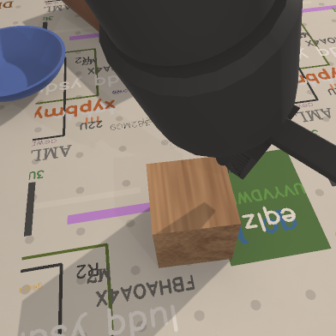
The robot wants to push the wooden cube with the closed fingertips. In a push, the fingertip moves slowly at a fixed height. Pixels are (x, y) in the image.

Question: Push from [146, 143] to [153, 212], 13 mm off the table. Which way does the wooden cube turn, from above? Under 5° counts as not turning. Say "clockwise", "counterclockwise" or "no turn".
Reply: counterclockwise
